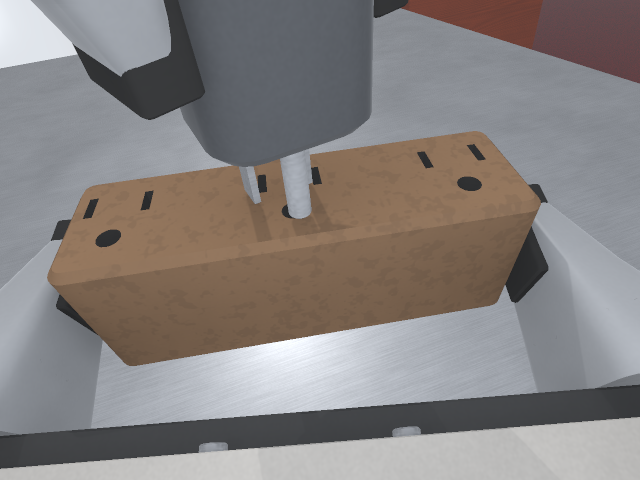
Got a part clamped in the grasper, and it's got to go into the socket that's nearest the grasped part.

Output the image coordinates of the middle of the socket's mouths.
(291, 193)
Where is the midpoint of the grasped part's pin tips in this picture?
(288, 198)
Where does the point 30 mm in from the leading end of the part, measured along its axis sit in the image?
(265, 55)
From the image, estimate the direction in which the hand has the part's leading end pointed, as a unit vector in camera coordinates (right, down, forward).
[0.07, 0.72, 0.69]
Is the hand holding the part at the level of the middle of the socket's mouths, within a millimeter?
yes
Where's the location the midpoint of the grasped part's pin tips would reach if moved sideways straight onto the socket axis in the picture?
(290, 190)
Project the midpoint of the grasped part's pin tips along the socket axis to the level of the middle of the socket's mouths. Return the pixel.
(288, 201)
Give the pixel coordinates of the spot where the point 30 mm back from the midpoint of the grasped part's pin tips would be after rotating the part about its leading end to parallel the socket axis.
(264, 59)
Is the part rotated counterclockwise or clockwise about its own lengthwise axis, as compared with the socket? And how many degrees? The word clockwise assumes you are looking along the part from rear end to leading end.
counterclockwise, 21°
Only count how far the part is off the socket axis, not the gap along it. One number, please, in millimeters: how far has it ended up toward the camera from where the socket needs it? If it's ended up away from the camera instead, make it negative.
+2.7 mm
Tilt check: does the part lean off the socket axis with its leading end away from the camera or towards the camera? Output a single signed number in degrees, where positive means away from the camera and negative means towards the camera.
-3
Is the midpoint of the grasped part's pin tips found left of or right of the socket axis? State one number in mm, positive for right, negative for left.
-0.8
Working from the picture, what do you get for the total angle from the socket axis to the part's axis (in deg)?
3°
